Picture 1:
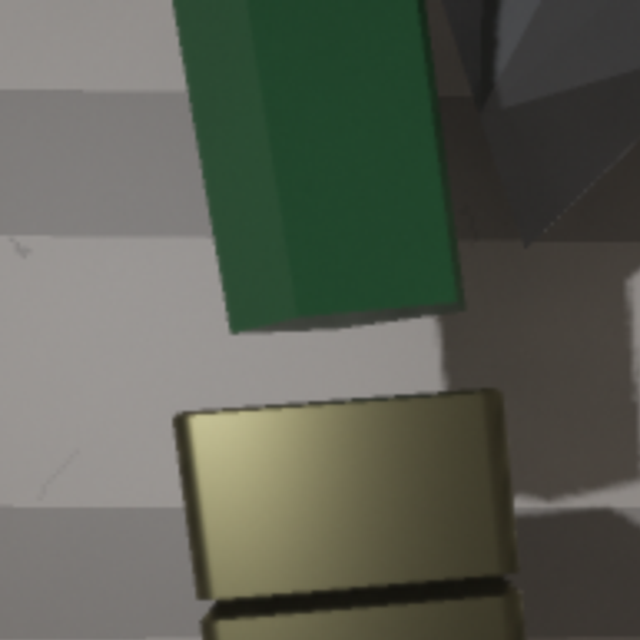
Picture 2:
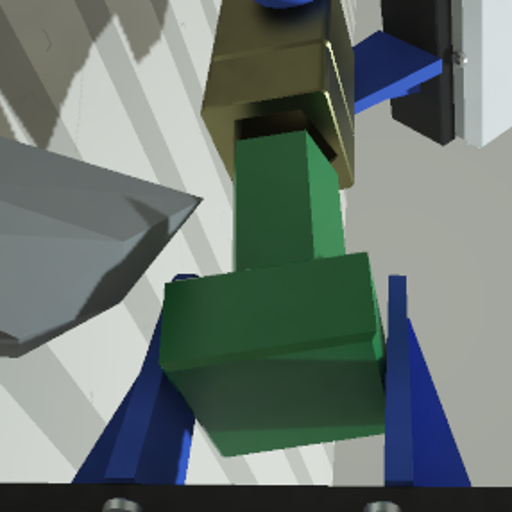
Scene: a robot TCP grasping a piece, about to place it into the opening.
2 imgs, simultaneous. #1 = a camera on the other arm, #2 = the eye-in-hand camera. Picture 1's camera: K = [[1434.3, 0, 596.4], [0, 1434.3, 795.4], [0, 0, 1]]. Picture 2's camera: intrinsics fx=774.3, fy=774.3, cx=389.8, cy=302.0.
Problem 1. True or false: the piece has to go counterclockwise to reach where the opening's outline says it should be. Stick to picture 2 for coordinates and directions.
True.

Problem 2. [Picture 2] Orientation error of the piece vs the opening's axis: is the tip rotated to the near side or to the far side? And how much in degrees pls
1° to the near side

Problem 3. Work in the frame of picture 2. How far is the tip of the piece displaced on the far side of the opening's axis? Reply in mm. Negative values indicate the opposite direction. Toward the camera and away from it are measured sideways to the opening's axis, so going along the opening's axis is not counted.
-2

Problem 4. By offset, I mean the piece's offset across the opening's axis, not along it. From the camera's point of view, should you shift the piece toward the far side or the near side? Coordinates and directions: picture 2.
The far side

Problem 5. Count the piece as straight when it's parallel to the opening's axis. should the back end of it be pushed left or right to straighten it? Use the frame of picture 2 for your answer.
left

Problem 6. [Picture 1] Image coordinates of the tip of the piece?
[358, 319]

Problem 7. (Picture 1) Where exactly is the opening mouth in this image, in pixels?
[349, 411]

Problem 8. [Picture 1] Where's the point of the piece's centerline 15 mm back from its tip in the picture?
[331, 140]

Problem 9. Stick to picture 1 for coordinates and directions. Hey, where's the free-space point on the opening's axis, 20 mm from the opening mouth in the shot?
[323, 181]

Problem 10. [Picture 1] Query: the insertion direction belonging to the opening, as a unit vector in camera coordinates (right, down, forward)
[0.08, 0.98, 0.19]

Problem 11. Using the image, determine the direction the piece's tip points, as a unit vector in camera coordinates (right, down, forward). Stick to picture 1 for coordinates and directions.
[0.11, 0.96, 0.27]

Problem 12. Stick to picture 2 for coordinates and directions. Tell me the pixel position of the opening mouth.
[280, 151]

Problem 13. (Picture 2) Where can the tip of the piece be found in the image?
[281, 170]

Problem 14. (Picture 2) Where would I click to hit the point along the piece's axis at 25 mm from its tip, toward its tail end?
[285, 264]

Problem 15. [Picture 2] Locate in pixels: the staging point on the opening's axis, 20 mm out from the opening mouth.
[274, 219]

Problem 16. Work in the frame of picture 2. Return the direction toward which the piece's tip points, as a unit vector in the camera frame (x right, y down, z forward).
[-0.11, -0.80, 0.59]

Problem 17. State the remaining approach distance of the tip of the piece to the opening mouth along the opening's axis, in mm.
8 mm

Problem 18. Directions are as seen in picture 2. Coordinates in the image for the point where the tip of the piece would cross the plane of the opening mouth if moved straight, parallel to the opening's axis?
[283, 144]

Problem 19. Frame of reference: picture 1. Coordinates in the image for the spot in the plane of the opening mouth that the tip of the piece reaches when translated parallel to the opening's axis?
[368, 409]

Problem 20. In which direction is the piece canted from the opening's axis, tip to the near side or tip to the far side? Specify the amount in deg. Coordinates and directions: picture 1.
4° to the far side
